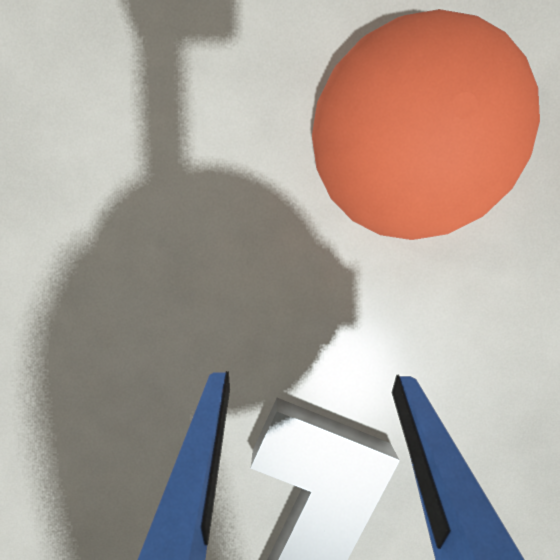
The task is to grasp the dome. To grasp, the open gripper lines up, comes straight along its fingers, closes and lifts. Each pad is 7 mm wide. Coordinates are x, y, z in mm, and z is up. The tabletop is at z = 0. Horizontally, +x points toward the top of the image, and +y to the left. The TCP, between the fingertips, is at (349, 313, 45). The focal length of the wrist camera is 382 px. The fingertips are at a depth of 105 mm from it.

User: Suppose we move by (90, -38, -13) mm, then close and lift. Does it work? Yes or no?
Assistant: No
